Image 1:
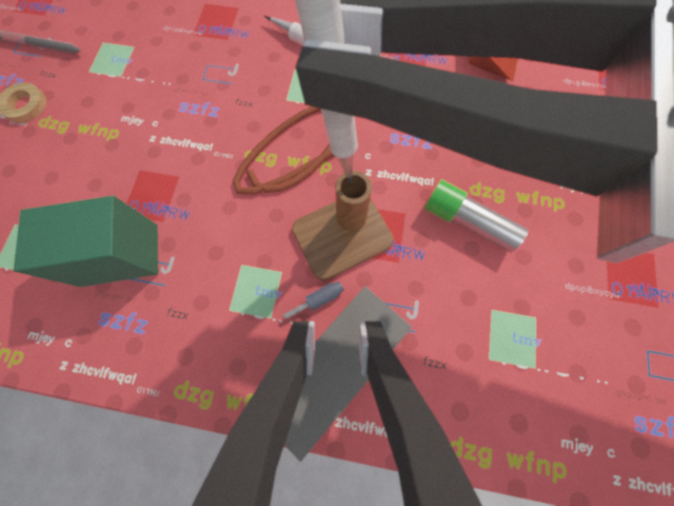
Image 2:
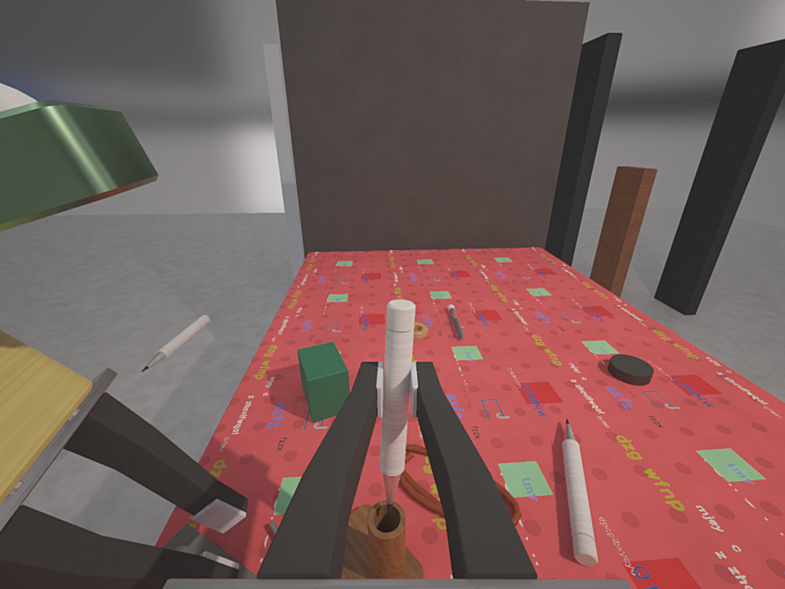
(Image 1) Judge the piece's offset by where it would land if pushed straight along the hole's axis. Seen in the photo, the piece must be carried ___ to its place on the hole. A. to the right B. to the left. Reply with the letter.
A

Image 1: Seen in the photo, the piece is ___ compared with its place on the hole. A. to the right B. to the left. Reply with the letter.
B

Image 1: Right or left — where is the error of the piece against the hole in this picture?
Left

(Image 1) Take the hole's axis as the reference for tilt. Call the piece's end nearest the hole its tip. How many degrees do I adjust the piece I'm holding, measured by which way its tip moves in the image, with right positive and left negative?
-7°

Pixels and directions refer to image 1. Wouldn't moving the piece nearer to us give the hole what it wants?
Yes

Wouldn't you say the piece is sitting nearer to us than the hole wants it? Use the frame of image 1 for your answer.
No

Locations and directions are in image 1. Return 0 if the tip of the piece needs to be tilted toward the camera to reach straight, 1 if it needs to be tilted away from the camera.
1

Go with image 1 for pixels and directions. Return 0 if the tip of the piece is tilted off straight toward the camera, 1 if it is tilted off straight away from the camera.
0
